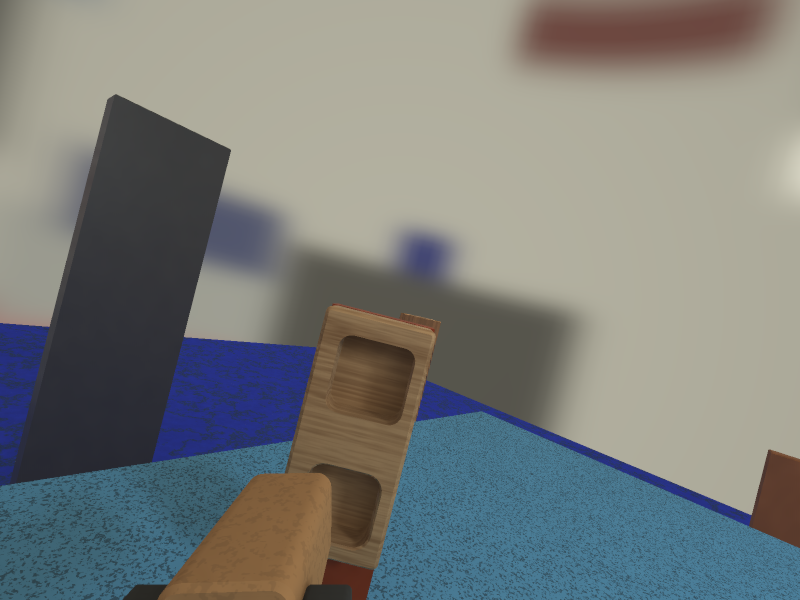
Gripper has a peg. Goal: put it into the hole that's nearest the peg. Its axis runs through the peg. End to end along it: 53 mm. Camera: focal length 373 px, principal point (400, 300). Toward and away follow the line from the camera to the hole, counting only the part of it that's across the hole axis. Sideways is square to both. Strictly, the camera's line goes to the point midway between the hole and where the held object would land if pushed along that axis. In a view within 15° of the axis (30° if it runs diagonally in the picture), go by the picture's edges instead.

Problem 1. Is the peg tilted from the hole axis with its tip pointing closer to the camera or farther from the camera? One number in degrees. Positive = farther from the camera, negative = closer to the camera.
2.6
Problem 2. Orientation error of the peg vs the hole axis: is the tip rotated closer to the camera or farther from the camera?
Farther
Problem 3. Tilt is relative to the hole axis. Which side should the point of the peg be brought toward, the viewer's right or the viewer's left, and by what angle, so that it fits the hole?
The viewer's right, 1.6°
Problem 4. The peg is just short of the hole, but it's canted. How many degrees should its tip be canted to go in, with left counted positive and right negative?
-1.6°
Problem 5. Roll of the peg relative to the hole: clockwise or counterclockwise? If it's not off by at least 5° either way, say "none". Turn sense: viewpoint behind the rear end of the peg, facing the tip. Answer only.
Counterclockwise
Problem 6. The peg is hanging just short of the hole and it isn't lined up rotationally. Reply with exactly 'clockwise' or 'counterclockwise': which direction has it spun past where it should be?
counterclockwise
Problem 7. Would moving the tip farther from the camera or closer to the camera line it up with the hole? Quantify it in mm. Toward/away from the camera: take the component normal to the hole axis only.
10.4 mm farther
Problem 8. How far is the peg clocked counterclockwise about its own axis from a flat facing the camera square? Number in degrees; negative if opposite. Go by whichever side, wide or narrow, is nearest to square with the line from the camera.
24.9
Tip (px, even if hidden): (290, 513)
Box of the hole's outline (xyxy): [292, 461, 383, 552]
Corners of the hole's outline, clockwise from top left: (311, 461), (383, 479), (365, 552), (292, 533)
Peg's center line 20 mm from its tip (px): (272, 551)
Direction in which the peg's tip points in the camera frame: [-0.04, 0.03, 1.00]
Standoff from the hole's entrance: 32.2 mm
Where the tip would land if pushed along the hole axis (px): (312, 470)
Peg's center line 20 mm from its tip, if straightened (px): (269, 553)
